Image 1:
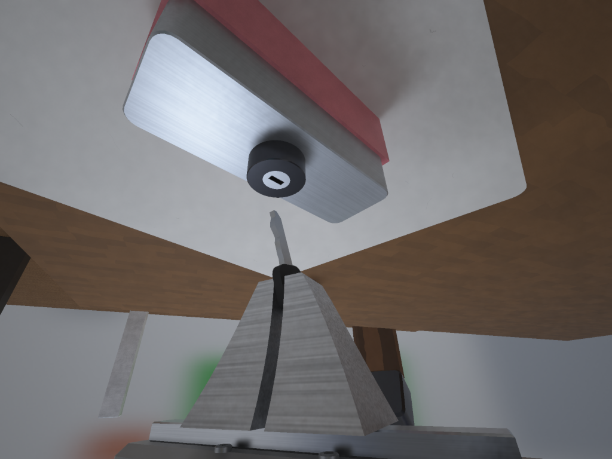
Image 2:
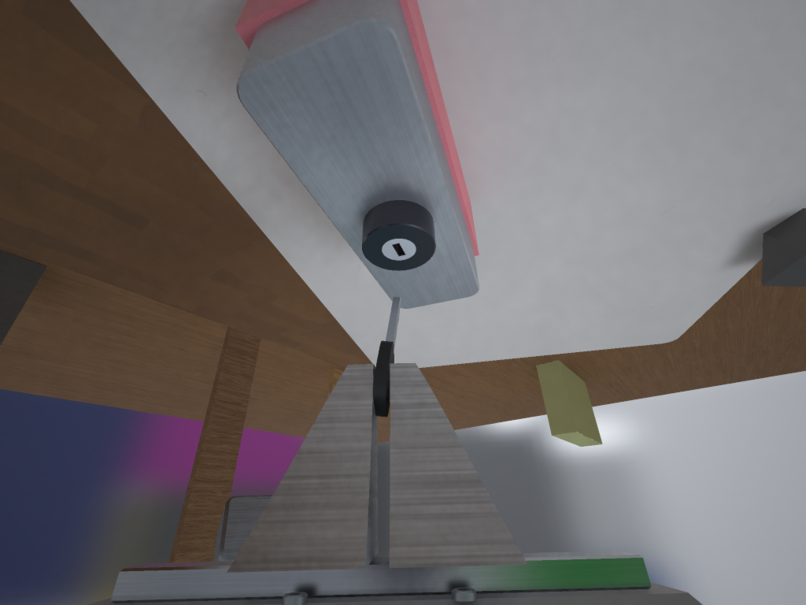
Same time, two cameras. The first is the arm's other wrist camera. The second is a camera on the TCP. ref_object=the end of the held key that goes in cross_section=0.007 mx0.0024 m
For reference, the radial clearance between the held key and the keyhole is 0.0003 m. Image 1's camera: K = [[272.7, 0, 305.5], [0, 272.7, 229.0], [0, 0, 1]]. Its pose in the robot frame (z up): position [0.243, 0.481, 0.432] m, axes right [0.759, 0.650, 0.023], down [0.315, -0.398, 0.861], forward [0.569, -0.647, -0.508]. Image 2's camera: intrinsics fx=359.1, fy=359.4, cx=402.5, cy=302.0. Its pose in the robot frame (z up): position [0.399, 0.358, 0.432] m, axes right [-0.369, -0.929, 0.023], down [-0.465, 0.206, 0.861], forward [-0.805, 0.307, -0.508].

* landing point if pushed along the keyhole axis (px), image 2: (397, 254)
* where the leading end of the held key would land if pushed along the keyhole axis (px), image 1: (274, 176)
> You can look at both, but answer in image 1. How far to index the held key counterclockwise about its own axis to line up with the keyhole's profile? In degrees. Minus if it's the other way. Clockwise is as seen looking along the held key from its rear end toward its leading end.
19
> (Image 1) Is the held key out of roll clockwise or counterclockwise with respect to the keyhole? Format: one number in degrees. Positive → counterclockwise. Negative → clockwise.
-19
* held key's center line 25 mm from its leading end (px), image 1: (286, 267)
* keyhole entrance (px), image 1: (276, 180)
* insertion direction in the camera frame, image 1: [-0.02, -0.86, 0.51]
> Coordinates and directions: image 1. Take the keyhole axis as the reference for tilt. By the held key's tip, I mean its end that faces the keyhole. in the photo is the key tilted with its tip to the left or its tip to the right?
left
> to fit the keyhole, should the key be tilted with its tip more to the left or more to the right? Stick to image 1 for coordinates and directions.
right
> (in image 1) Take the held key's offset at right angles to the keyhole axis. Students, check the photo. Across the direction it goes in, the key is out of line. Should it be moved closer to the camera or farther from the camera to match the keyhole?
Farther
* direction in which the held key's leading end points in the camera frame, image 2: [0.10, -0.70, 0.71]
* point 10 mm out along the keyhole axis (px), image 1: (275, 197)
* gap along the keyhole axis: 20.0 mm
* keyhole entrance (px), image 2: (399, 249)
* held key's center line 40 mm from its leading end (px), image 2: (381, 397)
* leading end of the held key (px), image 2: (397, 298)
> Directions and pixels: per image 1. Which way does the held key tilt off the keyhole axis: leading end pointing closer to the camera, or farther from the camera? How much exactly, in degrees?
closer, 8 degrees
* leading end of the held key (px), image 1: (273, 211)
